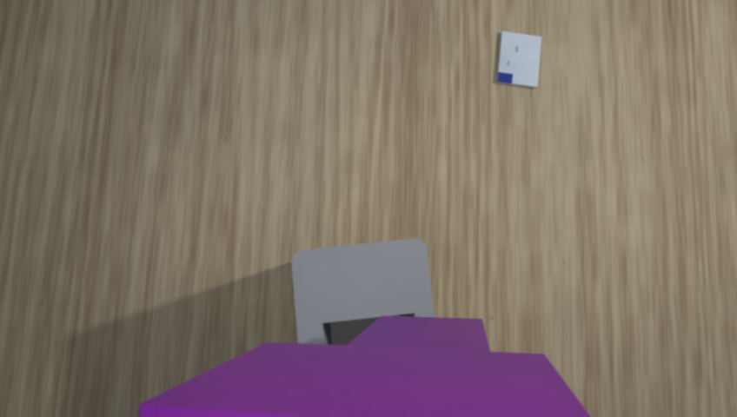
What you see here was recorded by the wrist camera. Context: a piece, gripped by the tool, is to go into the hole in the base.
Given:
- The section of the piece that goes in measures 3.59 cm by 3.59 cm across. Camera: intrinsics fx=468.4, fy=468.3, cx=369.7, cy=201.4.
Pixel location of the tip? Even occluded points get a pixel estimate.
(431, 367)
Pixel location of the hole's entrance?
(373, 365)
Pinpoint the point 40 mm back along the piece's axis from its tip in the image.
(421, 404)
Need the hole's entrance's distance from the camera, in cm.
19.4 cm
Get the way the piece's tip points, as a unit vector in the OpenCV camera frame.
[0.19, 0.09, 0.98]
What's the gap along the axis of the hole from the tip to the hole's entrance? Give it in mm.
Hard to tell from nearly end-on: about 14 to 34 mm. A side view would help.
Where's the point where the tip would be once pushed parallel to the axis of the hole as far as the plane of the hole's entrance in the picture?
(424, 358)
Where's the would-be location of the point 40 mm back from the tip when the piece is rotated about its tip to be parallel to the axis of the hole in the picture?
(456, 399)
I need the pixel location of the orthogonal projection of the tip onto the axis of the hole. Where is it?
(375, 375)
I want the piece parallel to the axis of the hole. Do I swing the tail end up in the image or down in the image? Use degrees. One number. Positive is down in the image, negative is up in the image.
-2
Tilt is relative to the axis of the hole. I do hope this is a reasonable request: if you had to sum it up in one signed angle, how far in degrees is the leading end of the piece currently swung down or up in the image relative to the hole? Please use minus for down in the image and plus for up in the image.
+2°
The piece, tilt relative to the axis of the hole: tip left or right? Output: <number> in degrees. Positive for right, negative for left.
14
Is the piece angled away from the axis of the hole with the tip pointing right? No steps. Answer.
Yes
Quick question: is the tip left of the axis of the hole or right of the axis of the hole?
Right
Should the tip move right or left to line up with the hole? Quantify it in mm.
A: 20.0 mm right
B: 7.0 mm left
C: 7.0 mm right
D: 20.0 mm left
D
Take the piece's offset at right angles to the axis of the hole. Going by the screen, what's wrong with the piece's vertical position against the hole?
It's high
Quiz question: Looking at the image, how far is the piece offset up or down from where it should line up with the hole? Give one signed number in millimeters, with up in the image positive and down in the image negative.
+2.6 mm
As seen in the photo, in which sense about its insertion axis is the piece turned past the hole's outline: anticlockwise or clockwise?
clockwise
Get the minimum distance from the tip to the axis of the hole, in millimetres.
20.2 mm
